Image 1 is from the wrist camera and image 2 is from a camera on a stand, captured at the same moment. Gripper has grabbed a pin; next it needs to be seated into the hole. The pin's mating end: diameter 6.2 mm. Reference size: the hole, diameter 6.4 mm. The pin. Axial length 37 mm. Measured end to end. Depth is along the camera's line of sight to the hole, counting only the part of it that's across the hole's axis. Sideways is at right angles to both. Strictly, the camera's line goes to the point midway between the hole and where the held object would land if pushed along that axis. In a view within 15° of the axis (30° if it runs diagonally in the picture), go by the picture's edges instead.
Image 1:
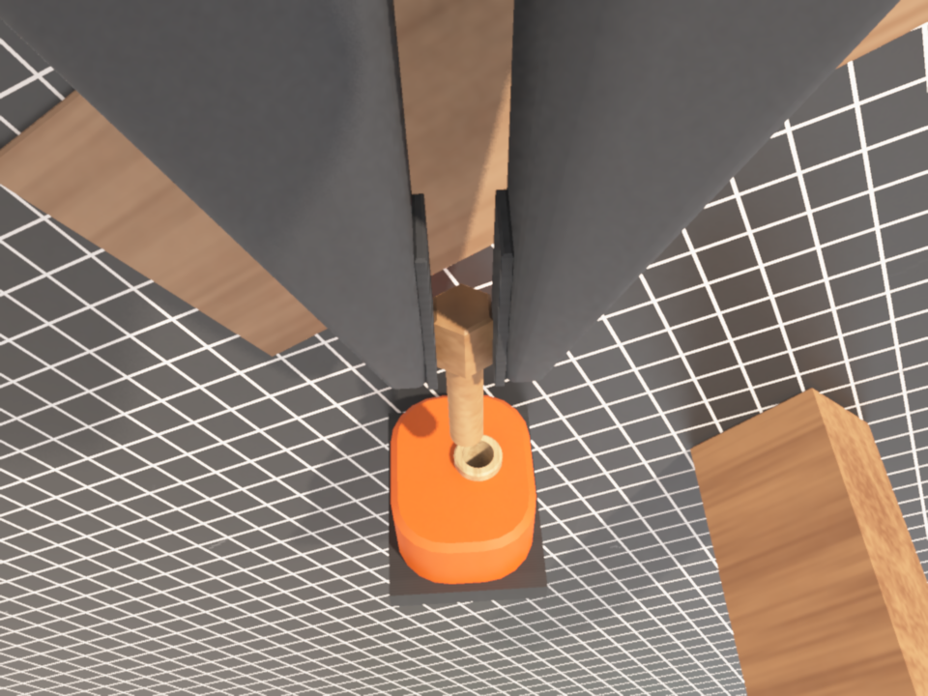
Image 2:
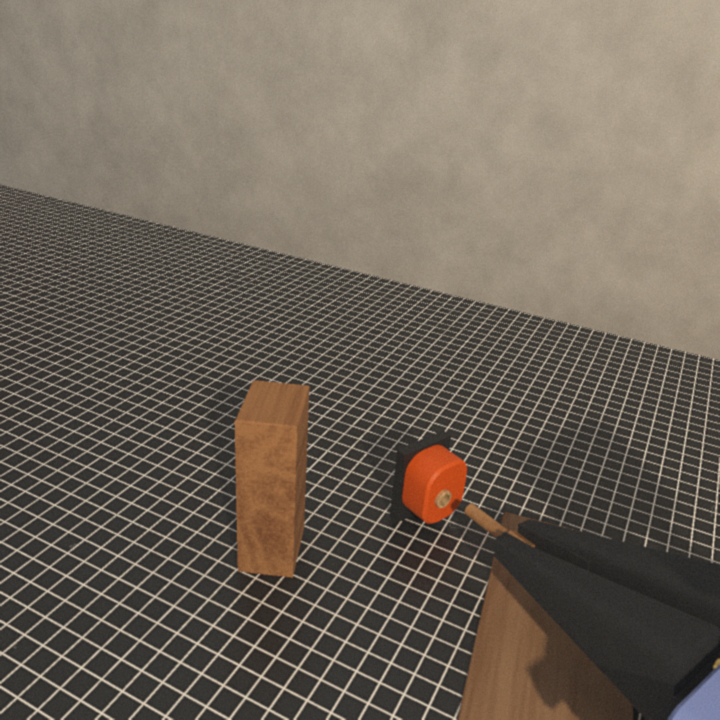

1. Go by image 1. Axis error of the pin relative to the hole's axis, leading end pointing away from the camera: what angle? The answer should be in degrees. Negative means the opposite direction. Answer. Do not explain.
0.0
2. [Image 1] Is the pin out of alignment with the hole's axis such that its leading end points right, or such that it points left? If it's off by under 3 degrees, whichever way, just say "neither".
neither
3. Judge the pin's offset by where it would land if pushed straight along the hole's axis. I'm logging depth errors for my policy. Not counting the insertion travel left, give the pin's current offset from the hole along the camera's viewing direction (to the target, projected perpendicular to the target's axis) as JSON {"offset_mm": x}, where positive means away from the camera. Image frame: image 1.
{"offset_mm": -3}
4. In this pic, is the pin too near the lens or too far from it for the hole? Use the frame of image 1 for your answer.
Too near
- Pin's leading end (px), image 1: (466, 432)
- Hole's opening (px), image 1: (478, 453)
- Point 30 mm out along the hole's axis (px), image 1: (477, 367)
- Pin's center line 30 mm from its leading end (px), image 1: (463, 333)
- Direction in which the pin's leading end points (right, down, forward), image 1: [0.02, 0.59, 0.81]
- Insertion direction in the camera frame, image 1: [0.02, 0.59, 0.81]
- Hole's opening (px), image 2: (444, 500)
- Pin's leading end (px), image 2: (469, 508)
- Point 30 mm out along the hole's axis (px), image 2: (489, 534)
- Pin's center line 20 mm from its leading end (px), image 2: (500, 532)
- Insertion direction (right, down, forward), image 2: [-0.61, -0.41, 0.68]
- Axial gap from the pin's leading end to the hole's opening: 14 mm
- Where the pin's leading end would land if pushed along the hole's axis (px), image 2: (449, 493)
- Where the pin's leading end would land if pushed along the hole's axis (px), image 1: (467, 469)
